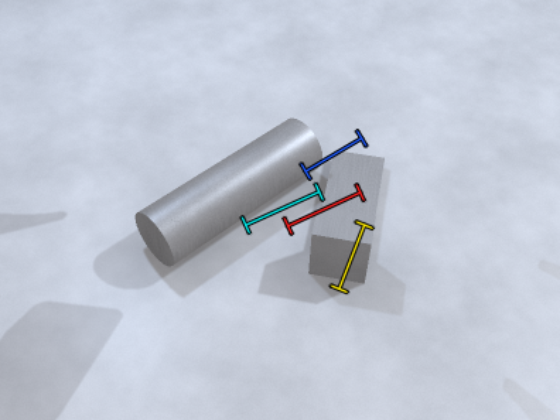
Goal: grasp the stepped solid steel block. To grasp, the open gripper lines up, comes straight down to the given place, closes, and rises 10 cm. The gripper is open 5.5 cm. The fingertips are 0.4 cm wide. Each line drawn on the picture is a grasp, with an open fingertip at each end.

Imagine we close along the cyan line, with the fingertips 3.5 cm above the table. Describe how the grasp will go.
The fingers miss it, and close on air.
